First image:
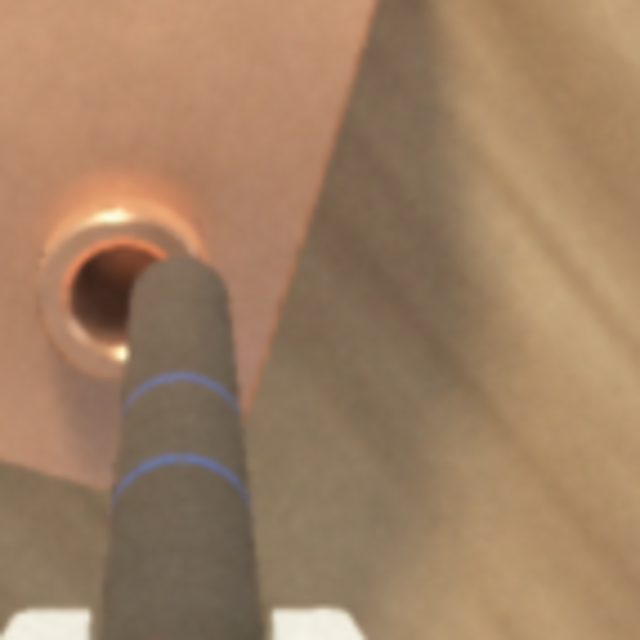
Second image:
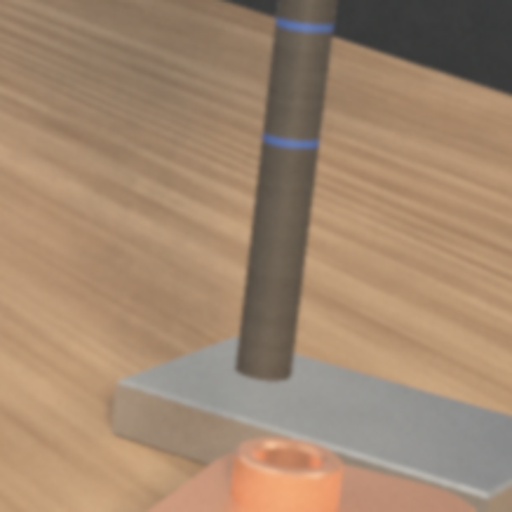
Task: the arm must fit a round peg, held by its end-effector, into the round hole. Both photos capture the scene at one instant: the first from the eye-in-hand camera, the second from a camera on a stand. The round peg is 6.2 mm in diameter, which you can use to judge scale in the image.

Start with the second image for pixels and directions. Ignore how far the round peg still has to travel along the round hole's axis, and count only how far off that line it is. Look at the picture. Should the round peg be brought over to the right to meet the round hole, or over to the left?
right

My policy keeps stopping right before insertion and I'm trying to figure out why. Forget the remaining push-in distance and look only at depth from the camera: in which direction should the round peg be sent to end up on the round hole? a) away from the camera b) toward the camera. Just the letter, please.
a

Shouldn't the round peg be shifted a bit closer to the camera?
No
